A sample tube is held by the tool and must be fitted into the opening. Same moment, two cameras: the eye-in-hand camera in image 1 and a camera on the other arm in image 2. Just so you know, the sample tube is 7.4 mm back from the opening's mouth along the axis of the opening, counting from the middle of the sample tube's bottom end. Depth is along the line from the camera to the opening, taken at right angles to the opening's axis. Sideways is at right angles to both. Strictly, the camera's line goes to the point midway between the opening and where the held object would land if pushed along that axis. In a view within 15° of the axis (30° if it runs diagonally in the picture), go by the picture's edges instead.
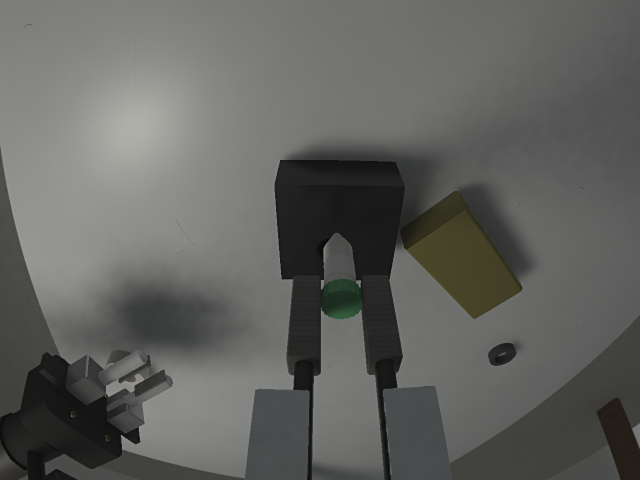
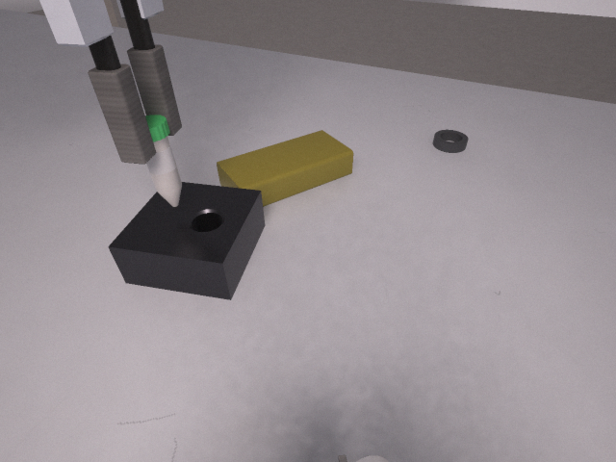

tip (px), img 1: [336, 235]
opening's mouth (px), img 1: [334, 252]
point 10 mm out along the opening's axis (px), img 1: [334, 264]
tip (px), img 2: [175, 205]
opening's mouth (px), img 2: [206, 220]
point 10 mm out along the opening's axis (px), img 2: [203, 205]
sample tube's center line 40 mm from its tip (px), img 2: [151, 133]
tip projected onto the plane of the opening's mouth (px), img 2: [178, 216]
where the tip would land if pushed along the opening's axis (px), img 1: [336, 226]

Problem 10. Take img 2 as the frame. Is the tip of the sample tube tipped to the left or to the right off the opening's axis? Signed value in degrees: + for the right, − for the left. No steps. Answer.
1

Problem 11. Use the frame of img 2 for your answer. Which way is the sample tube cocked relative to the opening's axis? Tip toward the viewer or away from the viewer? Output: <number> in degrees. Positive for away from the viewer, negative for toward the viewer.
-2

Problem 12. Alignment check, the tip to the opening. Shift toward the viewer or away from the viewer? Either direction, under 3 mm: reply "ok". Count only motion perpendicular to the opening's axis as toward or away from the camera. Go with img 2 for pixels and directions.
toward

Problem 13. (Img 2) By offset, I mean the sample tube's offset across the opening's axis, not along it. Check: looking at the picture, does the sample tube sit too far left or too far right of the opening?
Too far left

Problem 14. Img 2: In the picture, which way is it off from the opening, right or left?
left
